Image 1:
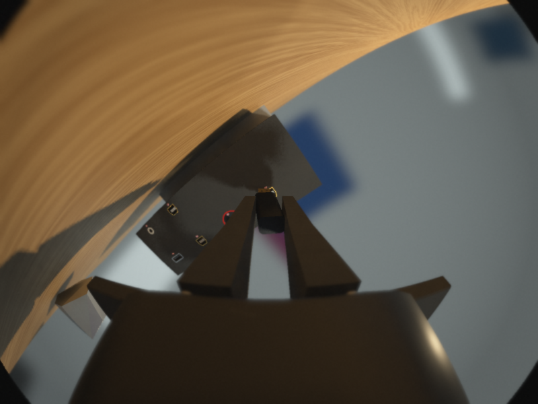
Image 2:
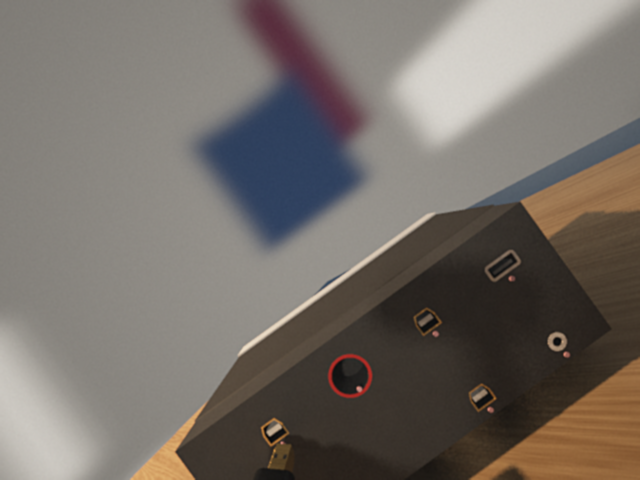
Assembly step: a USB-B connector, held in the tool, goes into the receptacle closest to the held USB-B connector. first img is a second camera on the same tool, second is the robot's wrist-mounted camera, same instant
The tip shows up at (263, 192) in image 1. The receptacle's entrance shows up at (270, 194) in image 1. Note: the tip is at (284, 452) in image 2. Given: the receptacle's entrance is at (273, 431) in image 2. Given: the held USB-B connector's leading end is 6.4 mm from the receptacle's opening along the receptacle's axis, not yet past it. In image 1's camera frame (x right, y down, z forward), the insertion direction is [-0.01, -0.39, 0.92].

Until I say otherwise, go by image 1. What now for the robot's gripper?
Tilt the USB-B connector's back end 6.0° left, pivoting on its tip. Twist it 35.8° counterclockwise, as seen from its back end. Shift the USB-B connector 5.4 mm right and 3.6 mm farther from the camera. Then guide it straight in.
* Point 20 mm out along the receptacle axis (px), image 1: (271, 204)
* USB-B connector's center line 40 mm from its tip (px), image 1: (269, 217)
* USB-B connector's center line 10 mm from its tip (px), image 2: (276, 477)
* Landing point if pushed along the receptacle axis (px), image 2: (286, 439)
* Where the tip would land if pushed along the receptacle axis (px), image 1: (263, 190)
